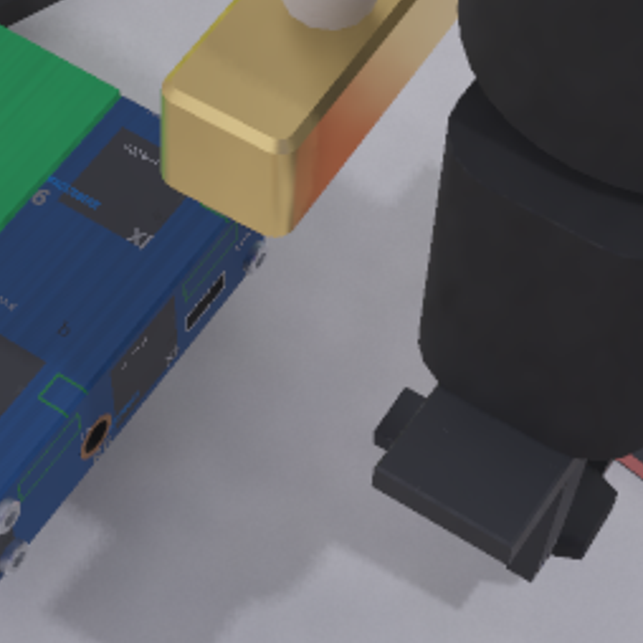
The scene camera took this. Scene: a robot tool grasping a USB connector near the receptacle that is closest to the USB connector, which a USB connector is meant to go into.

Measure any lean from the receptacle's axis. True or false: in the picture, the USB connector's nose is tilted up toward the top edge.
False
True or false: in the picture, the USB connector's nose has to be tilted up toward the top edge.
True
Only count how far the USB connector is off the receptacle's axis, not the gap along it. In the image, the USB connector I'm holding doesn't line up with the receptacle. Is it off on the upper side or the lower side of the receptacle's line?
lower
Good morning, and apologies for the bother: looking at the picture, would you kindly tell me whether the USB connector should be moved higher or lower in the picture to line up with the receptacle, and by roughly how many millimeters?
Higher, by 1.4 mm
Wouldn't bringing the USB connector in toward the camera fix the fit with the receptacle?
Yes
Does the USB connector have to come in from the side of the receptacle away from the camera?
Yes
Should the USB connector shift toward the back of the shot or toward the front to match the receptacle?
Toward the front
